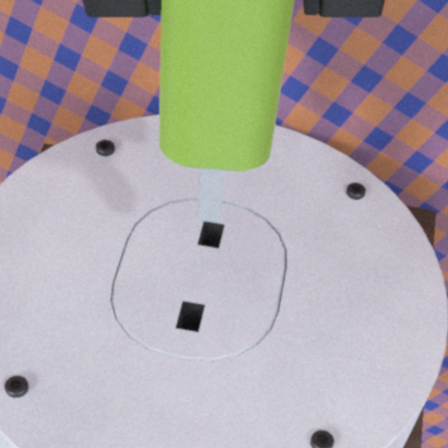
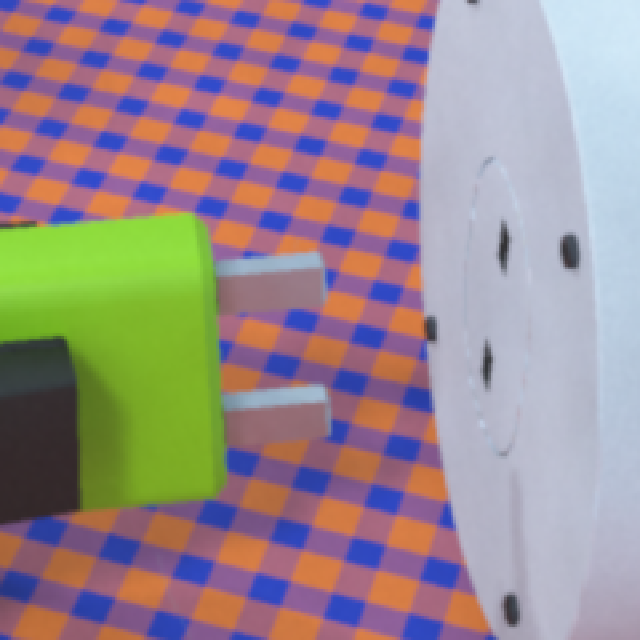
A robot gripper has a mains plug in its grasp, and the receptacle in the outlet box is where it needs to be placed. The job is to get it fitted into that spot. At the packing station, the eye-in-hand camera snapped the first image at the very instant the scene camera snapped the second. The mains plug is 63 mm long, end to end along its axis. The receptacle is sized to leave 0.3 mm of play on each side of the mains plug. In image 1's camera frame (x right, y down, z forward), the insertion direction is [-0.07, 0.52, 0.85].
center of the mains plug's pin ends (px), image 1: (210, 169)
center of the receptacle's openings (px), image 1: (201, 274)
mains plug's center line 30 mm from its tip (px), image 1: (222, 16)
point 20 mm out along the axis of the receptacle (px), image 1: (203, 204)
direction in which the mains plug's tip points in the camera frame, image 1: [-0.10, 0.57, 0.81]
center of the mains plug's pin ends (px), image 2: (326, 345)
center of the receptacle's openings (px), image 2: (495, 307)
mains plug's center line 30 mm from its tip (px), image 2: (111, 365)
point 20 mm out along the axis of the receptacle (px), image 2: (353, 315)
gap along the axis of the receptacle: 23.4 mm
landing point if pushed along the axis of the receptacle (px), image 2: (491, 336)
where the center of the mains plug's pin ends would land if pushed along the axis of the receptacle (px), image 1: (206, 254)
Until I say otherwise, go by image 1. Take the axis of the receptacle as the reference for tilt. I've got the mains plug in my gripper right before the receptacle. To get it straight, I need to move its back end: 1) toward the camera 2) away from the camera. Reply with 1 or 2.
1
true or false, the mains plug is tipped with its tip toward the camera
true
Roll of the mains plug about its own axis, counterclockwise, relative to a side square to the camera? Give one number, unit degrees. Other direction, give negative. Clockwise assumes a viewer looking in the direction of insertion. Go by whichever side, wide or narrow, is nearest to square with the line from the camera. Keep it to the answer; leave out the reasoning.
1.9
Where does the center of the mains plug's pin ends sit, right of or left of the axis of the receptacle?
right
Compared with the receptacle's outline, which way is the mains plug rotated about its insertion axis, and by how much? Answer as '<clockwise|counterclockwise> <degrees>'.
counterclockwise 9.3
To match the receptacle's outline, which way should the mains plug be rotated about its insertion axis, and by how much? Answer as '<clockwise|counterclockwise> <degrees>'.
clockwise 9.3
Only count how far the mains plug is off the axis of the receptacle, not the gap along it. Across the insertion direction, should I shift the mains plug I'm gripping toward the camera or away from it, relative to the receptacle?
I should shift it toward the camera.
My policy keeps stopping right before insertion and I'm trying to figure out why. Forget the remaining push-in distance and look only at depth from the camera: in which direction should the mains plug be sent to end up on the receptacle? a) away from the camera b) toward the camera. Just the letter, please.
b
